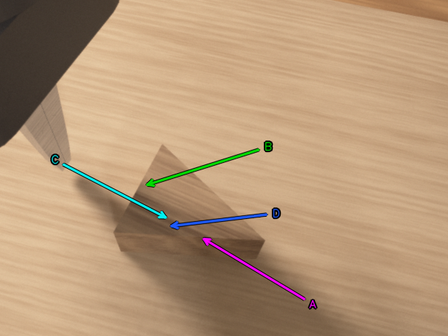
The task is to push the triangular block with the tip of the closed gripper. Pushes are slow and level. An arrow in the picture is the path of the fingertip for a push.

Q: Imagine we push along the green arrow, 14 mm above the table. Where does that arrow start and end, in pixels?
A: From (258, 149) to (147, 184)

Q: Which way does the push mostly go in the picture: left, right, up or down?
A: left

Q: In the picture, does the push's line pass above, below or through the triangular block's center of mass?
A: Above it

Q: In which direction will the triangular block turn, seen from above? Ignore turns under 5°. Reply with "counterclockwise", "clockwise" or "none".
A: counterclockwise
